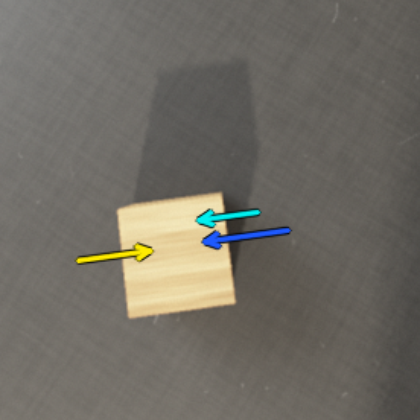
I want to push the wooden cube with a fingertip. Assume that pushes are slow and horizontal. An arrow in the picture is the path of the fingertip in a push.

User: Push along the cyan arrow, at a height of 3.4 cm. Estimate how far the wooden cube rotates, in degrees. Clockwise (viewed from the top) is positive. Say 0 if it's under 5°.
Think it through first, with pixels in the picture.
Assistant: The push goes from (257, 212) to (199, 220).
In the picture, it goes mostly left.
The center of mass is at (179, 249).
The push's line passes above the center of mass.
Pushing left, above the center of mass, turns it counterclockwise.
Answer: -15
